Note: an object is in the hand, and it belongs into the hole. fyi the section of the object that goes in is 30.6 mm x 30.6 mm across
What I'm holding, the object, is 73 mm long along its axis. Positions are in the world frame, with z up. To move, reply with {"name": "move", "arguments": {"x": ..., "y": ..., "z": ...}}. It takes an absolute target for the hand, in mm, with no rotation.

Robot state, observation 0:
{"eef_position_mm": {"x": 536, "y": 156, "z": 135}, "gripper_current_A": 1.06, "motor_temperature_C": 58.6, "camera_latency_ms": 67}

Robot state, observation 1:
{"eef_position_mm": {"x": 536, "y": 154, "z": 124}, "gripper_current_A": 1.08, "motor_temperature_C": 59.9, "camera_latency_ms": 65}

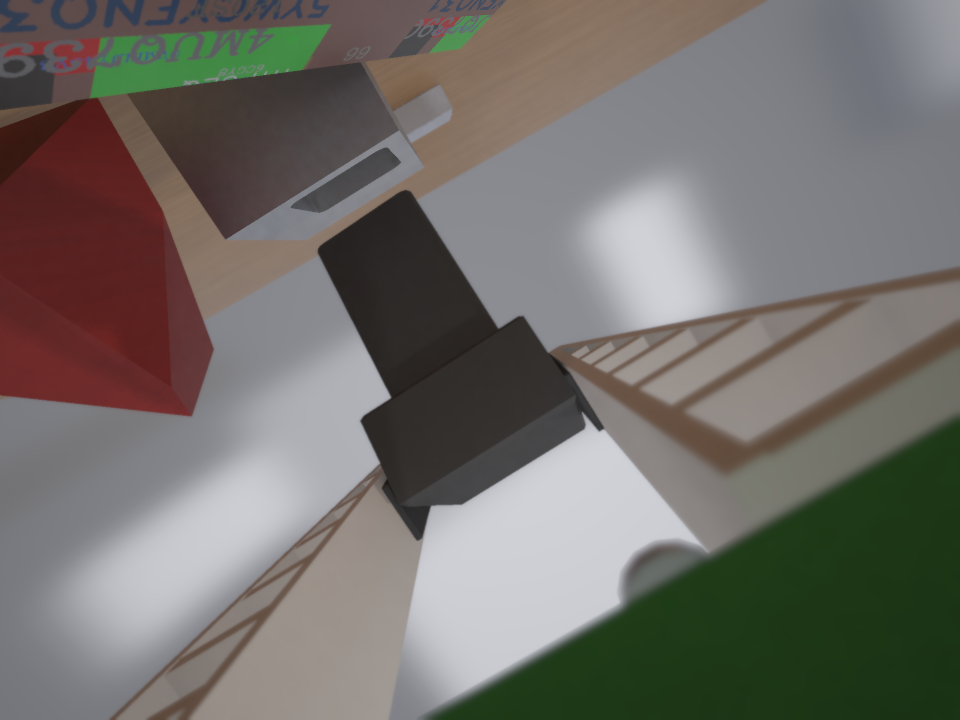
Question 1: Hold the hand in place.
{"name": "move", "arguments": {"x": 536, "y": 154, "z": 124}}
